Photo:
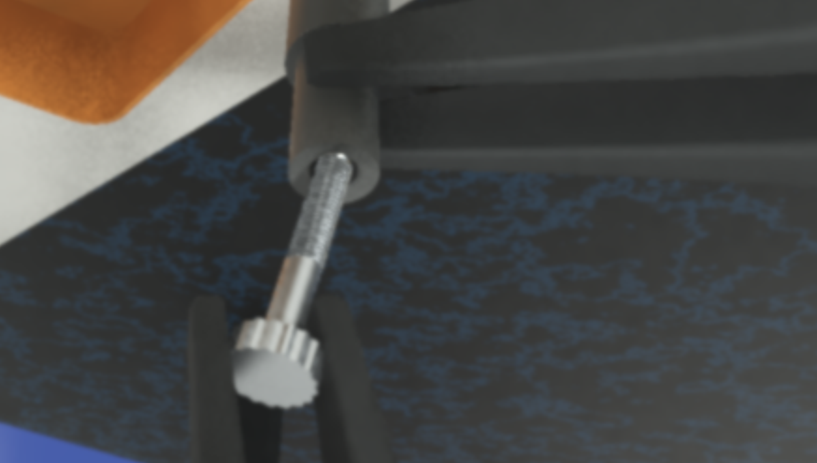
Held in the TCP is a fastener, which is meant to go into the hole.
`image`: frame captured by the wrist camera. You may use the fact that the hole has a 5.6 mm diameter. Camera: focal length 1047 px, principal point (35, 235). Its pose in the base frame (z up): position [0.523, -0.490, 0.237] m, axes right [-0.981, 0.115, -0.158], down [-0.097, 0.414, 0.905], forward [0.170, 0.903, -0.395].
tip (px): (335, 164)
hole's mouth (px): (333, 174)
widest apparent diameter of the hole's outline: 49 px
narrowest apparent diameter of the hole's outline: 33 px
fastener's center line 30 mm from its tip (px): (269, 373)
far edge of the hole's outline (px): (332, 190)
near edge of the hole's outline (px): (333, 157)
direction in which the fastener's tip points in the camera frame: [0.38, -0.72, 0.58]
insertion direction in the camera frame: [0.20, -0.75, 0.63]
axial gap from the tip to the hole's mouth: 1.7 mm
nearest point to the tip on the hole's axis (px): (332, 184)
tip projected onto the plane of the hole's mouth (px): (335, 154)
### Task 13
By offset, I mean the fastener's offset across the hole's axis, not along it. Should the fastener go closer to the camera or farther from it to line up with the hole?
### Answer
Farther
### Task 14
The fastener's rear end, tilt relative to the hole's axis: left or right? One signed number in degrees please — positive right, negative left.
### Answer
-10.6
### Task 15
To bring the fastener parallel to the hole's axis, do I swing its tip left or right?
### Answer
left
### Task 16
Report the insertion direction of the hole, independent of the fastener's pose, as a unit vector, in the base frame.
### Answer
[-0.02, 0.28, -0.96]
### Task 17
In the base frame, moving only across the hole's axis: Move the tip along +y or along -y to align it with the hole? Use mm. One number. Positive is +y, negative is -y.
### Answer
3.1
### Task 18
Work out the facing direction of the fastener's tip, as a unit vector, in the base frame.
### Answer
[-0.20, 0.27, -0.94]
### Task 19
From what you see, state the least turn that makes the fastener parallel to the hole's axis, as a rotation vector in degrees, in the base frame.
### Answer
[0, -10, -3]
